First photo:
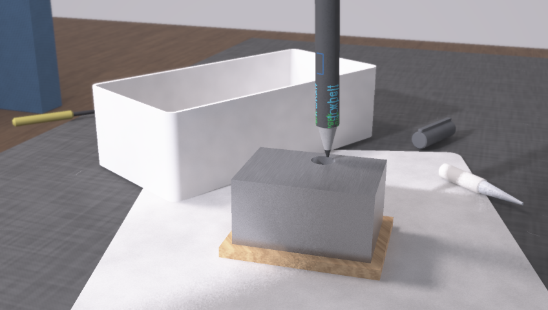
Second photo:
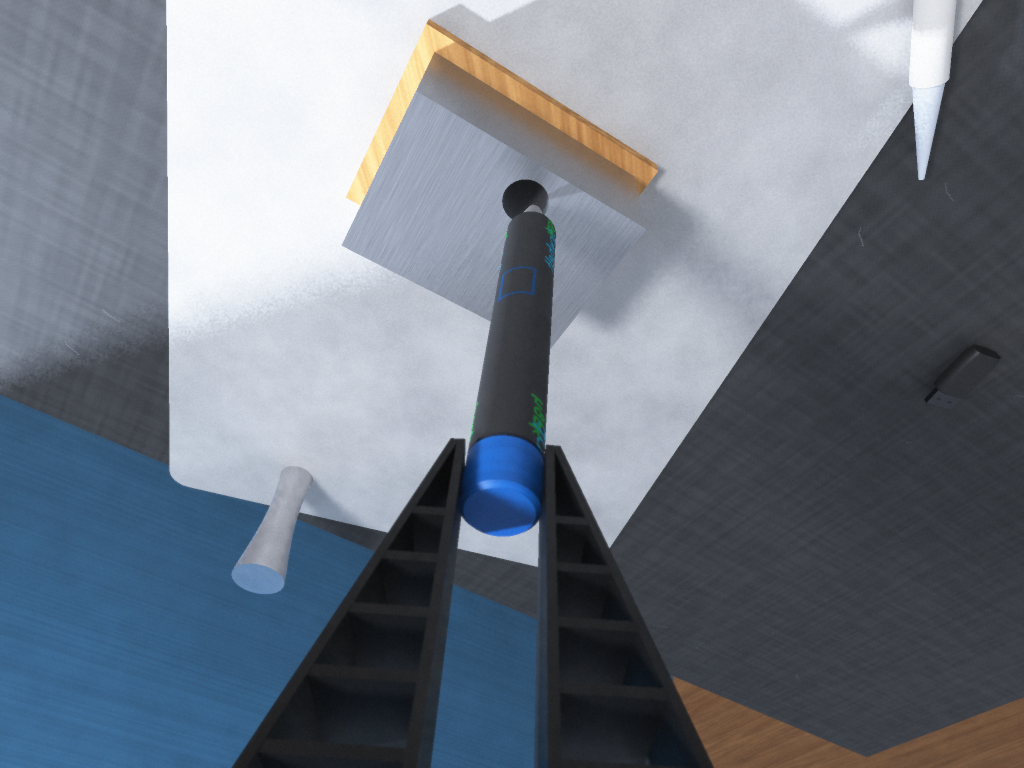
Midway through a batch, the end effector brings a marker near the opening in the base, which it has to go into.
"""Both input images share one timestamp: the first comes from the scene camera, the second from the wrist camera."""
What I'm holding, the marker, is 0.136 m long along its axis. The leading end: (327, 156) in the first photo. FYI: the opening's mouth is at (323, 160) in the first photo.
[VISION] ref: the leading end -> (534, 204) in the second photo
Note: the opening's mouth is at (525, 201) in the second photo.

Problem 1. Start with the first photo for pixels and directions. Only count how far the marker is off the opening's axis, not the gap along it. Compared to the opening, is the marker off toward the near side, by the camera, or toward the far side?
Toward the far side, 1.1 mm.
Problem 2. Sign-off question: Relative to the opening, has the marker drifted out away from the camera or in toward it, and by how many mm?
Out away from the camera, 1.1 mm
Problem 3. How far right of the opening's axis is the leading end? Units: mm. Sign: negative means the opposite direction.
+2.9
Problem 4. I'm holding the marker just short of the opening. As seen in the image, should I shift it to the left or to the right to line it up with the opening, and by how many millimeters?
To the left, 2.9 mm
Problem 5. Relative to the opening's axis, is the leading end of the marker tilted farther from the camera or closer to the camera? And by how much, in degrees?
1° closer
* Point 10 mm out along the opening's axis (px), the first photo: (323, 146)
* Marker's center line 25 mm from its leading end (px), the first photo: (327, 120)
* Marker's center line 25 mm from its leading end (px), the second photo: (530, 238)
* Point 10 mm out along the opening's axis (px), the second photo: (524, 215)
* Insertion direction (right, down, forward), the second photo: [0.04, -0.64, 0.77]
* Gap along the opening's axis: 2.1 mm
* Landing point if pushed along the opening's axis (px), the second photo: (534, 201)
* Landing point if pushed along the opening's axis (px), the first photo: (327, 159)
